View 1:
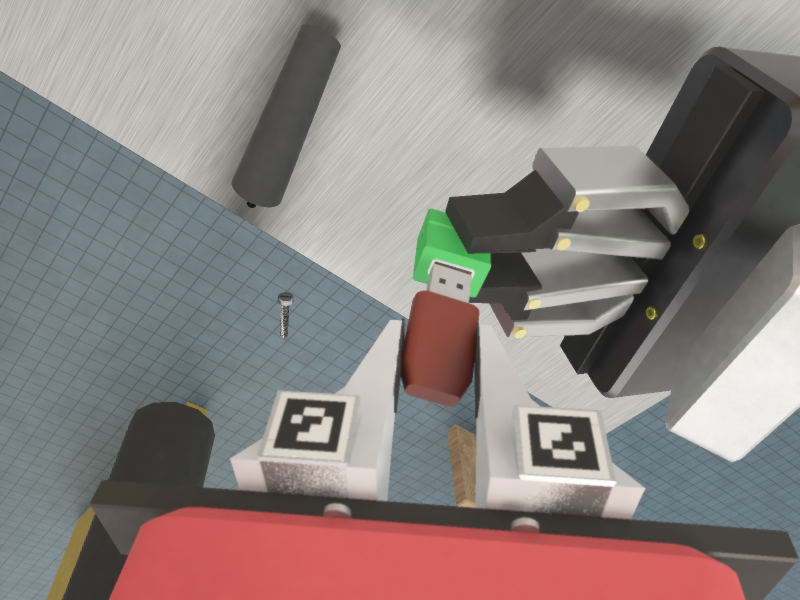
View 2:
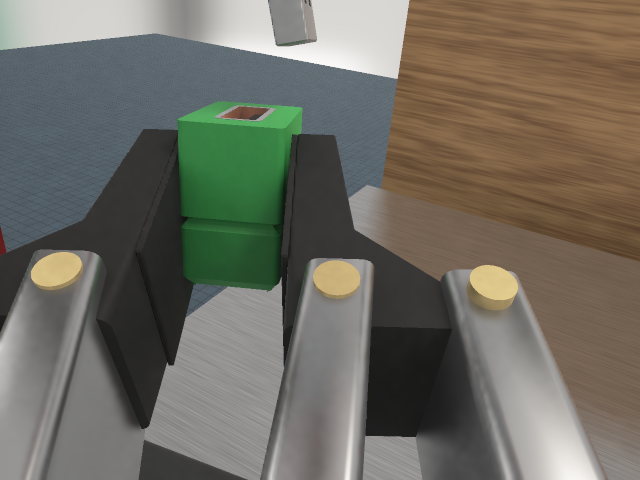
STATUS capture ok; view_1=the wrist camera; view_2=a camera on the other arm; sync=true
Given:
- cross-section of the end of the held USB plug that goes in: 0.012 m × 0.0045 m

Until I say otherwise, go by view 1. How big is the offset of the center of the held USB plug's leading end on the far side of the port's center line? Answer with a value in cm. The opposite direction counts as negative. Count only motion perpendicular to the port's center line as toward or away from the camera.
-0.71
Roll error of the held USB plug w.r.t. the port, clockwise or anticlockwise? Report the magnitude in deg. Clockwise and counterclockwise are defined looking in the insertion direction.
Clockwise, 1 deg
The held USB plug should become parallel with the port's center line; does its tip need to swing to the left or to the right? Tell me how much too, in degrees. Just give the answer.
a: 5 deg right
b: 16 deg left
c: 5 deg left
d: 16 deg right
c
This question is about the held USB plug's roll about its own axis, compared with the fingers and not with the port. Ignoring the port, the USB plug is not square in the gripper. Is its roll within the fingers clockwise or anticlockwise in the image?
Clockwise
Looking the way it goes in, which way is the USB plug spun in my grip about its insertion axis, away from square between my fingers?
Clockwise
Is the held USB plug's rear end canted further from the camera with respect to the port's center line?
Yes
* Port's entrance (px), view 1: x=451, y=272
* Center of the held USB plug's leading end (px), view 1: x=450, y=273
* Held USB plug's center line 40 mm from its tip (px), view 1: x=432, y=391
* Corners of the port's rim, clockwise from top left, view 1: x=434, y=261, x=472, y=272, x=467, y=283, x=430, y=272
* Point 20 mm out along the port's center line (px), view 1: x=449, y=313
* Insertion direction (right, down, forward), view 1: [0.09, -0.64, 0.77]
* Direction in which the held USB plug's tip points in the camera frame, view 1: [0.16, -0.78, 0.60]
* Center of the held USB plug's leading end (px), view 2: x=298, y=43
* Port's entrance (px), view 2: x=247, y=113
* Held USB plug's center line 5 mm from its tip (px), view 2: x=292, y=6
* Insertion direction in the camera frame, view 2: [-0.06, 0.93, 0.36]
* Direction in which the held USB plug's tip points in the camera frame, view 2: [0.16, 0.93, 0.33]
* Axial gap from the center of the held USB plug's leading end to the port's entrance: 0.99 cm
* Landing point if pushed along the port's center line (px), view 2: x=294, y=114
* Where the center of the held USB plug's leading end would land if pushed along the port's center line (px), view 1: x=451, y=253
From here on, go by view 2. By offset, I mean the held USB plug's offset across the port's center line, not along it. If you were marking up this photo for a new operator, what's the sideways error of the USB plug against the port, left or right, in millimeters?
Right, 7.0 mm
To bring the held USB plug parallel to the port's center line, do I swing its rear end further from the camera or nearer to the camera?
Nearer
